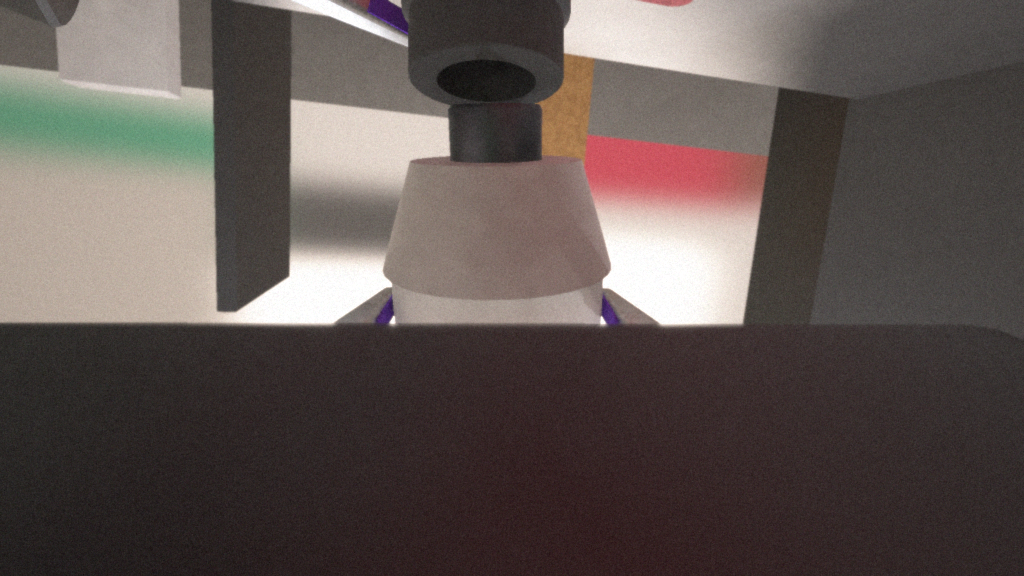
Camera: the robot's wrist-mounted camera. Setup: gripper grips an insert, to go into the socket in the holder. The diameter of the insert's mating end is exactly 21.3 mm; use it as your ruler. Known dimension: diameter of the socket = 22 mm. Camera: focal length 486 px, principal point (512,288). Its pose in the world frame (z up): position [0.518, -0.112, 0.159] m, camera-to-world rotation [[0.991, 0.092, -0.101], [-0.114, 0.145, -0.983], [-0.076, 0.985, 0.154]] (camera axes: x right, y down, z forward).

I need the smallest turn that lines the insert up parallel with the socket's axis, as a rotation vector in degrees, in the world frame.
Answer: [-18, 1, 1]
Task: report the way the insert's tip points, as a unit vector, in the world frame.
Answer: [-0.06, 0.18, -0.98]
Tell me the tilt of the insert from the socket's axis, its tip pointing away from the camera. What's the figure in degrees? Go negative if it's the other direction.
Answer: -18.4
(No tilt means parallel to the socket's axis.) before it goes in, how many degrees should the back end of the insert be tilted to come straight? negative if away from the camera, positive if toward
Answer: +18.4°
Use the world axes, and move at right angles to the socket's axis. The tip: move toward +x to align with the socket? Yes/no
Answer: No
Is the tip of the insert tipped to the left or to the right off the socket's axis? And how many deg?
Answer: 1.5° left
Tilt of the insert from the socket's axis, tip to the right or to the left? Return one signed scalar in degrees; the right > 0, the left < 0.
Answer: -1.5
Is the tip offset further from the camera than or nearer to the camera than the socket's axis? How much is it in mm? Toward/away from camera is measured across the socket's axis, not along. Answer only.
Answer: 2.1 mm further
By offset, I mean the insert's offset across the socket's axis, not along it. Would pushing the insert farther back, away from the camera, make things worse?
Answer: Yes
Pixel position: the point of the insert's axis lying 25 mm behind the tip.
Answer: (497,215)
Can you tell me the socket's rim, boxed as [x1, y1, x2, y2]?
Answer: [436, 59, 536, 101]
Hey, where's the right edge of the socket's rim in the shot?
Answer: (535,84)
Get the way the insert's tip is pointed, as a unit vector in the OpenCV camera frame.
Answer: [-0.01, -0.95, -0.32]
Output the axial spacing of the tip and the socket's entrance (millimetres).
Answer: 4.0
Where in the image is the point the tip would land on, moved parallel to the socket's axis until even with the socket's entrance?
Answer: (495,87)
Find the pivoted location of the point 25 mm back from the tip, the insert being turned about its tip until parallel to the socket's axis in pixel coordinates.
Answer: (494,215)
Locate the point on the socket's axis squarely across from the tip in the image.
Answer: (486,101)
